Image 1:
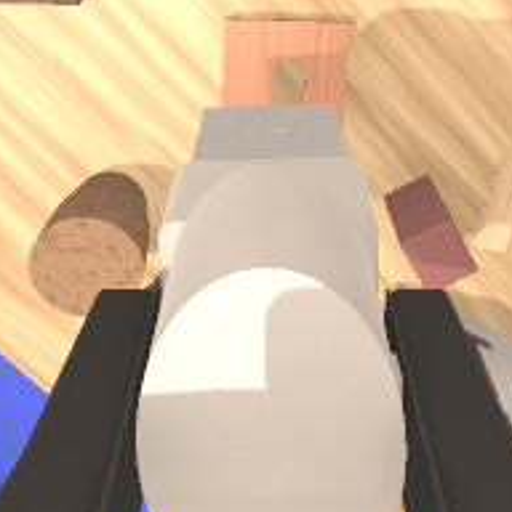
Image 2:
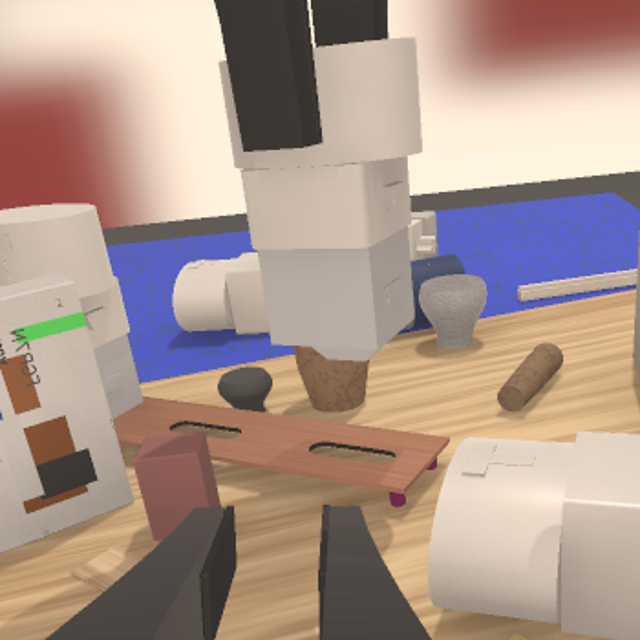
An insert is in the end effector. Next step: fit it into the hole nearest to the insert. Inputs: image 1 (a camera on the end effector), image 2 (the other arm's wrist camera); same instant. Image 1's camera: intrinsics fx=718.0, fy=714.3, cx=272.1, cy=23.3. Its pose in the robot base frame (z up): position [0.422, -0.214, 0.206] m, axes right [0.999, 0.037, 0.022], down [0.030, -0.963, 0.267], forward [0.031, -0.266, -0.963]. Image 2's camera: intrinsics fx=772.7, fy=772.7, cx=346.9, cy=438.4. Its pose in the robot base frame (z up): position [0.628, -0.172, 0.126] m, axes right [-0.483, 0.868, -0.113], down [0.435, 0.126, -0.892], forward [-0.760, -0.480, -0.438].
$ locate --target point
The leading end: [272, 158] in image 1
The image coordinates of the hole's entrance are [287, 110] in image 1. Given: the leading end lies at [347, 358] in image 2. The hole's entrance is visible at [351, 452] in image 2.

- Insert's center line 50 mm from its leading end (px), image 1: [271, 279]
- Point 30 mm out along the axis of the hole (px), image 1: [292, 155]
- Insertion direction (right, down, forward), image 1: [-0.02, -0.27, 0.96]
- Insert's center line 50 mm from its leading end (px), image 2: [329, 197]
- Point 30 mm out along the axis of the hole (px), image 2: [340, 368]
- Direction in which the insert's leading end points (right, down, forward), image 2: [0.10, 0.90, 0.42]
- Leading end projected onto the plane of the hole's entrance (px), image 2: [357, 445]
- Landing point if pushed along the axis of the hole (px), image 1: [269, 110]
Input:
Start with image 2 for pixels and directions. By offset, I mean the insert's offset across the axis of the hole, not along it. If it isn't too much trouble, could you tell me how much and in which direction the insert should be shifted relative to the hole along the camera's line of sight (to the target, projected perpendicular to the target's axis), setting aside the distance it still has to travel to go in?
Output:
5 mm toward the camera
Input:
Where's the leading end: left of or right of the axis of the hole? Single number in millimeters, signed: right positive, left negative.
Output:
+2
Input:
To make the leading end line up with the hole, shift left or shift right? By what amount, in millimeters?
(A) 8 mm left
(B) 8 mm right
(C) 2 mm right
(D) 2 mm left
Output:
D
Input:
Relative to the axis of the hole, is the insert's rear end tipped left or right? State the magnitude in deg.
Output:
Right, 0.6°
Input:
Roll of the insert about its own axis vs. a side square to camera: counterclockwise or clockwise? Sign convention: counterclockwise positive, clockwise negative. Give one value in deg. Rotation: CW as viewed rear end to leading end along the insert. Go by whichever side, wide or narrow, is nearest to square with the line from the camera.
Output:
-27.1
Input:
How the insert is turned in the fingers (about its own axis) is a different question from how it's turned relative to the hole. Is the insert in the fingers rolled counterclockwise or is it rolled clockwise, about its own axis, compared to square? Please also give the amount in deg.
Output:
Counterclockwise, 2.0°
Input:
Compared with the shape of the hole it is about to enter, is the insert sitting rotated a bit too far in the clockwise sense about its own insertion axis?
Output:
No
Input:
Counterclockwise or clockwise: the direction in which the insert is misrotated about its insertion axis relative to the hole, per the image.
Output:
counterclockwise
